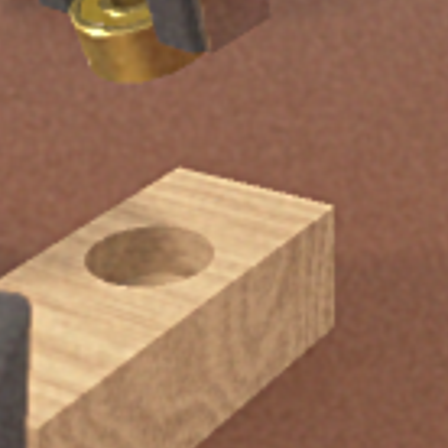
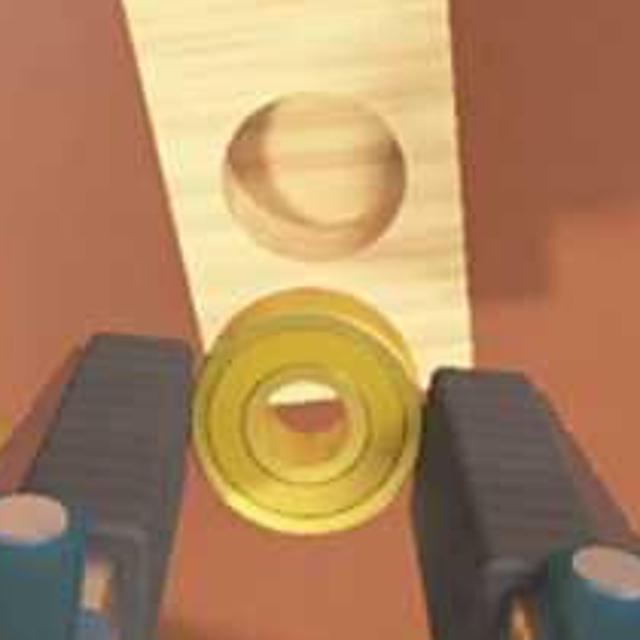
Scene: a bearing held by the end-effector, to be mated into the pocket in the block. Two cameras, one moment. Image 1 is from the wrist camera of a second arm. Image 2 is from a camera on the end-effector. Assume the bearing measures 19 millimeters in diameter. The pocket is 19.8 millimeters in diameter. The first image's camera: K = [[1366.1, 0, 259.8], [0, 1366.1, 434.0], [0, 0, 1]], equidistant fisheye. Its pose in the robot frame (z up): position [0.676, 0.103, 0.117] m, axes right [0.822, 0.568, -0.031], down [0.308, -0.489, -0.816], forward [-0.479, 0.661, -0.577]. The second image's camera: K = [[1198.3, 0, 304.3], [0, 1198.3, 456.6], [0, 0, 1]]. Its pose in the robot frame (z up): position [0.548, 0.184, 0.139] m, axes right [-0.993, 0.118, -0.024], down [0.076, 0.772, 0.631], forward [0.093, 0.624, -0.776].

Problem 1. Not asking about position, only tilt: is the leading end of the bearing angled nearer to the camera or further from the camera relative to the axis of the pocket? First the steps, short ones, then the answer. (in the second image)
Leading end at x=309, y=394
10 mm back along its center line: x=304, y=431
If it were straight, that would be at x=307, y=468
The difference has a component of 32.4 px nearer to the camera
At about 9.77 px/mm, that's 32.4 / 9.77 = 3.3 mm
Its rear end leans asin(3.3 / 10) = 19° that way, so its leading end points further from the camera
So: further

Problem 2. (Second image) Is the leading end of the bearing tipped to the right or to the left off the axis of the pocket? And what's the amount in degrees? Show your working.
Leading end at x=309, y=394
10 mm back along its center line: x=304, y=431
If it were straight, that would be at x=307, y=468
The difference has a component of 3.8 px to the left
At about 12.54 px/mm, that's 3.8 / 12.54 = 0.3 mm
Its rear end leans asin(0.3 / 10) = 2° that way, so its leading end points to the right
So: right, 2°

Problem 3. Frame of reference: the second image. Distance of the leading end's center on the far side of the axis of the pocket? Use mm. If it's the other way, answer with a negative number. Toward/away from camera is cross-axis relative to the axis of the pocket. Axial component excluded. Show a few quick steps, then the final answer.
The second image: leading end at x=309, y=394, pocket at x=313, y=181
The first image: leading end at x=152, y=41, pocket at x=149, y=255
Let g be the gap along the axis, d the offset away from the second image's camera, and s the offset to the right in the second image
s ≈ 0.4 mm
In the second image it looks 18.0 mm out along the axis: 0.44 g + 0.9 d = 18.0
In the first image it looks 30.4 mm out along the axis: 0.89 g + 0.3 d + 0.35 s = 30.4
Solving: g = 32.6 mm, d = 4.0 mm
So: 4.0

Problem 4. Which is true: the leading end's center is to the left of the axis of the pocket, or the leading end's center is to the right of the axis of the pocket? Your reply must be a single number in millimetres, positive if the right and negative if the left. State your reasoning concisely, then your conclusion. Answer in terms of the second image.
Leading end at x=309, y=394, pocket at x=313, y=181
Gap along the axis ≈ 32.7 mm
Pushed straight in, it lands at x=316, y=216
Its miss has a component of 4.0 px to the right
Scale that way ≈ 9.34 px/mm
Offset = 4.0 / 9.34 = 0.4 mm
So: 0.4
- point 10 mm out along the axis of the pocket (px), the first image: x=144, y=195
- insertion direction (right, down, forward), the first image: [0.03, 0.82, 0.58]
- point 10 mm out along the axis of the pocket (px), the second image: x=311, y=227
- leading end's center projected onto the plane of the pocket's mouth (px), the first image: x=166, y=244

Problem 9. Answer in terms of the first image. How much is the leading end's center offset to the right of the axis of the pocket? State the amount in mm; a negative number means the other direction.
2.8
